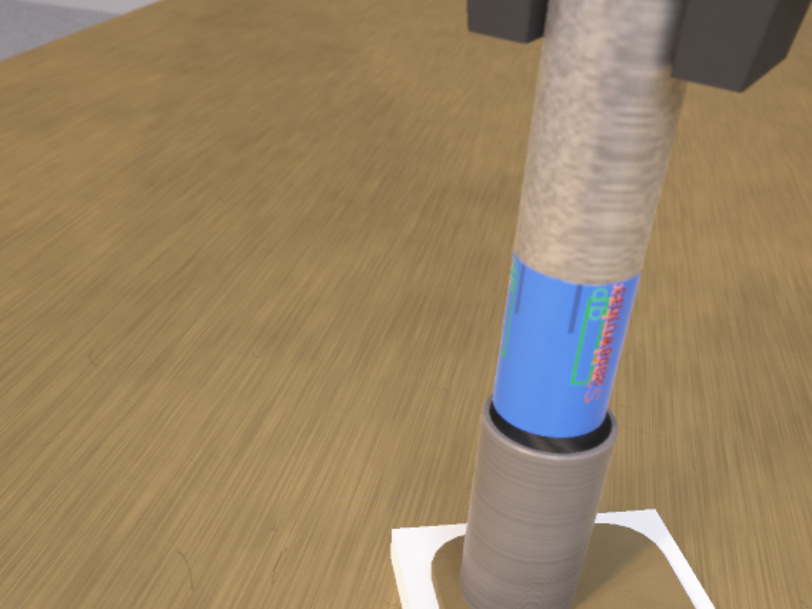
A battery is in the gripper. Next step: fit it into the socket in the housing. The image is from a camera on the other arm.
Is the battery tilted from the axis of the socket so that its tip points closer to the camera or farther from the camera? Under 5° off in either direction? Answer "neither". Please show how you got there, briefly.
Tip at [548, 405]
50 mm back along its center line: [604, 120]
If it were straight, that would be at [604, 119]
The difference has a component of 0.3 px closer to the camera
At about 1.86 px/mm, that's 0.3 / 1.86 = 0.2 mm
Its rear end leans asin(0.2 / 50) = 0° that way
Answer: neither
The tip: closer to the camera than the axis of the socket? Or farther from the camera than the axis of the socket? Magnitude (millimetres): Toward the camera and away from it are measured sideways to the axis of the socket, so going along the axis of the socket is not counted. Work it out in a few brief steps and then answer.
Tip at [548, 405], socket at [550, 416]
Gap along the axis ≈ 1.9 mm
Pushed straight in, it lands at [547, 414]
Its miss has a component of 1.5 px farther from the camera
Scale that way ≈ 2.93 px/mm
Offset = 1.5 / 2.93 = 0.5 mm
Answer: 0.5 mm farther
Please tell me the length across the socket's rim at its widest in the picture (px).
124
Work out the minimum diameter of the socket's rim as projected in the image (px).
68
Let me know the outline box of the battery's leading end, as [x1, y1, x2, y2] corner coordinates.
[492, 375, 604, 439]
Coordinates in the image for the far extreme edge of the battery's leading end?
[554, 377]
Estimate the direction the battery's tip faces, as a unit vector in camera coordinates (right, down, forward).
[-0.09, 0.76, 0.65]
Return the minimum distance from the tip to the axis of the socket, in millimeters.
0.9
